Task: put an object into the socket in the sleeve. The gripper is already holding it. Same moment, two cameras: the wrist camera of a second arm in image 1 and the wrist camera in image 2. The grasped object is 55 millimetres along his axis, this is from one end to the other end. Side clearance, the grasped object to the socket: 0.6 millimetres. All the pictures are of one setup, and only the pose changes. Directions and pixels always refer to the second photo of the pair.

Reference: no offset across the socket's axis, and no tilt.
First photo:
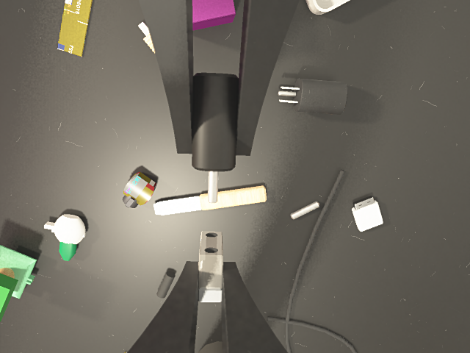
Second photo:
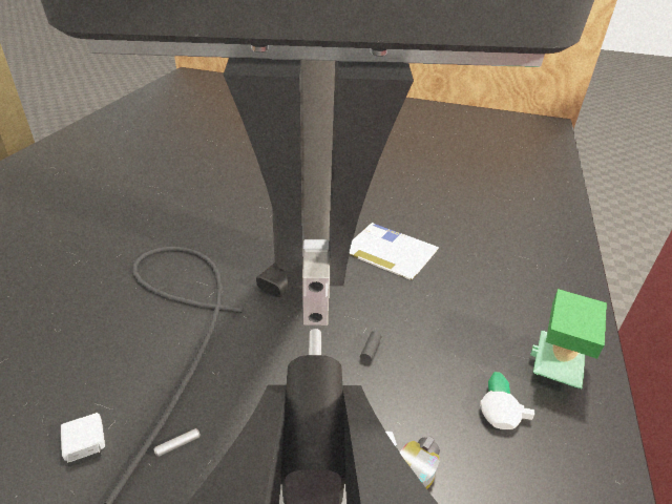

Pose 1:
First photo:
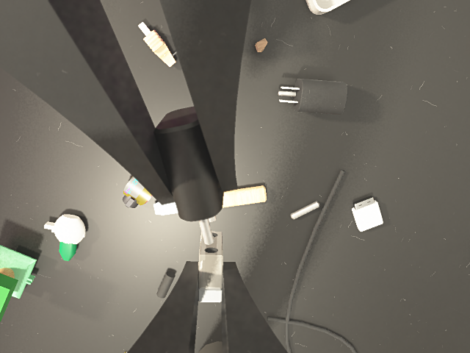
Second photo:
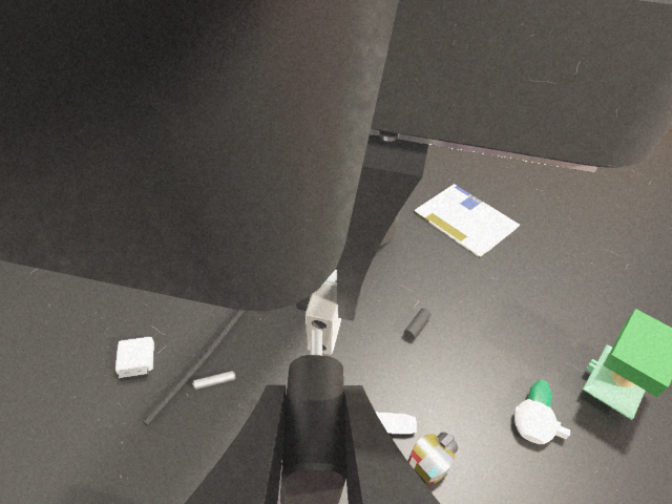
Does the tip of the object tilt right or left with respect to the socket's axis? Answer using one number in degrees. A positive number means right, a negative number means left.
-12
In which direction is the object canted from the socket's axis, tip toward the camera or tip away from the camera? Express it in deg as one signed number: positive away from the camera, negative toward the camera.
13
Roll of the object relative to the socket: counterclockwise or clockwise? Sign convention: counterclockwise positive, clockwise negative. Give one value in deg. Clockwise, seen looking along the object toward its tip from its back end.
-5
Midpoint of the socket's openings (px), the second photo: (319, 336)
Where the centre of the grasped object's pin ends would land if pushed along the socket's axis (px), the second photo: (319, 328)
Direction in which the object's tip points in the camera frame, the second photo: [-0.02, -0.68, 0.73]
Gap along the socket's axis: 8.2 mm

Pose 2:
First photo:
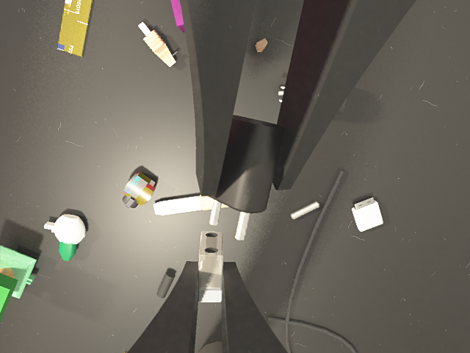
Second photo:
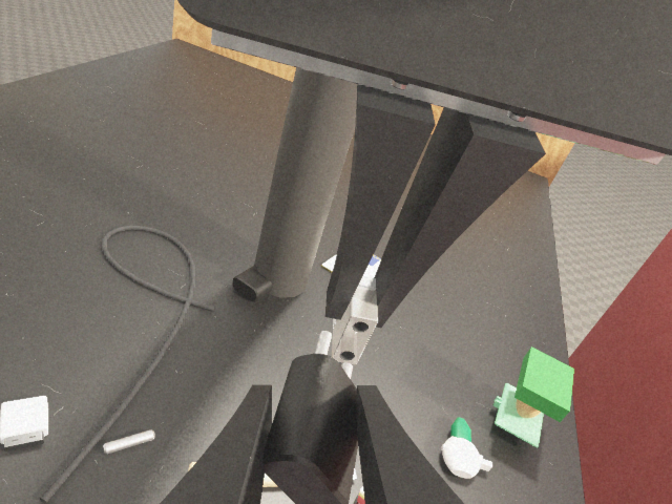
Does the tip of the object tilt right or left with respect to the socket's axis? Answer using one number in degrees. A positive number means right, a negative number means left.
9
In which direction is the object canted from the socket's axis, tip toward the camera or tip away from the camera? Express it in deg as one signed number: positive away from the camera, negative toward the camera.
2
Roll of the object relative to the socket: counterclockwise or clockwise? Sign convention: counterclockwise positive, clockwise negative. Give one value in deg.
41
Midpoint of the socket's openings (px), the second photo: (353, 342)
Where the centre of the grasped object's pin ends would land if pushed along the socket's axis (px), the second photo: (337, 337)
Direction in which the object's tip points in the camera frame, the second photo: [0.18, -0.64, 0.75]
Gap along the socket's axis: 5.9 mm

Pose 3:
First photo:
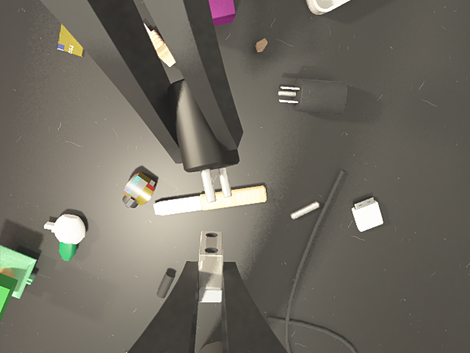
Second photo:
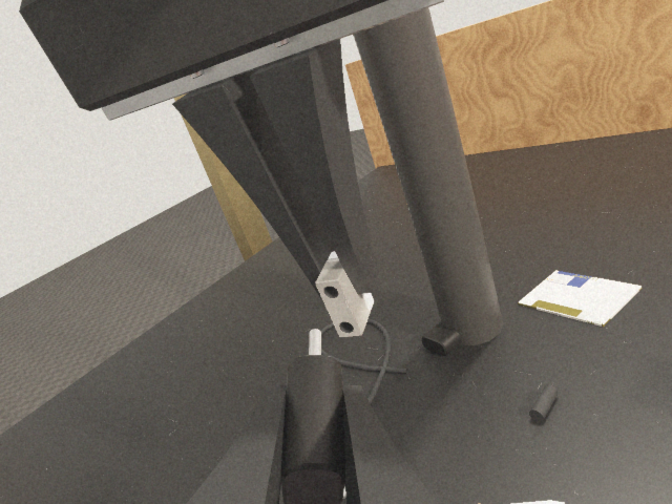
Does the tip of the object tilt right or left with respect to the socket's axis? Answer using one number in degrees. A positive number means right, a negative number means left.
-19
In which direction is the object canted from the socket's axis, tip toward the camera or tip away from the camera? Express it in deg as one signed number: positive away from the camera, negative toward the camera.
-2
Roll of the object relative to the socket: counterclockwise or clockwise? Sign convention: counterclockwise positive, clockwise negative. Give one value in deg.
-24
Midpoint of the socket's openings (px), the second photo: (338, 310)
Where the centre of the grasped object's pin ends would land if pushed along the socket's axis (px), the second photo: (331, 311)
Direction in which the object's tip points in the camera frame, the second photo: [-0.02, -0.68, 0.73]
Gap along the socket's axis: 21.6 mm

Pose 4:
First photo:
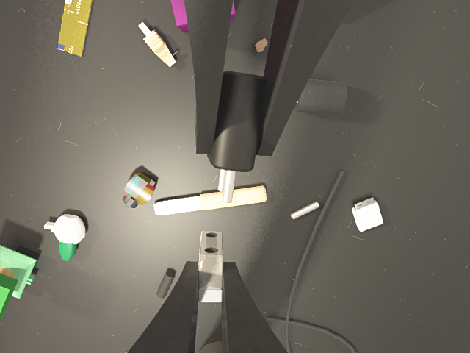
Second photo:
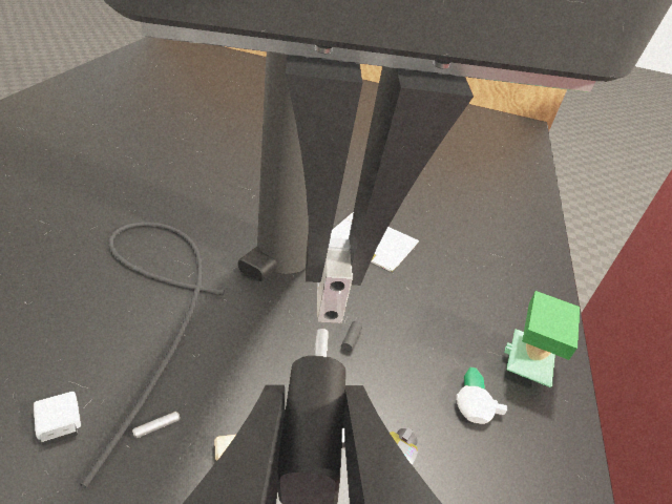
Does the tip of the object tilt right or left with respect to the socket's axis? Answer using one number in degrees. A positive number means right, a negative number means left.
5
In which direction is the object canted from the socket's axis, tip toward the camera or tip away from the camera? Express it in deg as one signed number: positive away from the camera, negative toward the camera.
1
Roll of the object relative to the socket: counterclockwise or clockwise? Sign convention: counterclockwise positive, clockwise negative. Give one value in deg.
6
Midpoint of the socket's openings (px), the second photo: (334, 301)
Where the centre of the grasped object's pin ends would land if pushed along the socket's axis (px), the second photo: (321, 299)
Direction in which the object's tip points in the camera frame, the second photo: [0.06, -0.70, 0.71]
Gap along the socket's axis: 23.6 mm

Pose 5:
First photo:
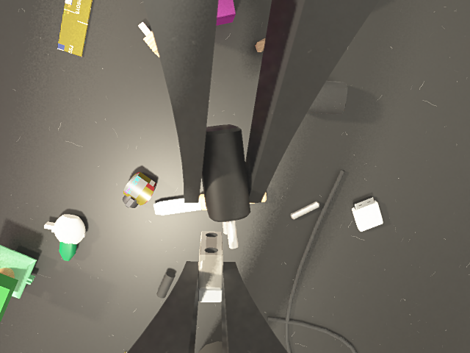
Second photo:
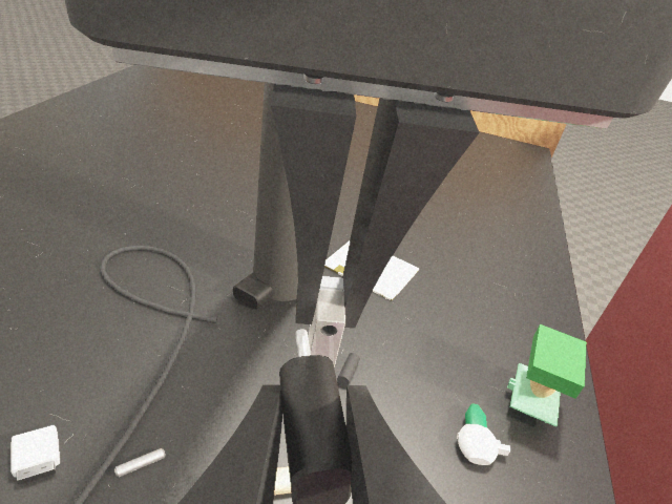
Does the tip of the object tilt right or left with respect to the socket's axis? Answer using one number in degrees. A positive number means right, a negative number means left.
-9
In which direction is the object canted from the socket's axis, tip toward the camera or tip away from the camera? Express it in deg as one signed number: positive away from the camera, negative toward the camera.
-1
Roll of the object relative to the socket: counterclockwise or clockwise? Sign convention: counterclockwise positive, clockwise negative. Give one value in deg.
6
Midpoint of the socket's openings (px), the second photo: (325, 346)
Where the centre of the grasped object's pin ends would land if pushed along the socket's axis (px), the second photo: (301, 344)
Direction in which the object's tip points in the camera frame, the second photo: [-0.17, -0.69, 0.70]
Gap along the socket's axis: 1.1 mm
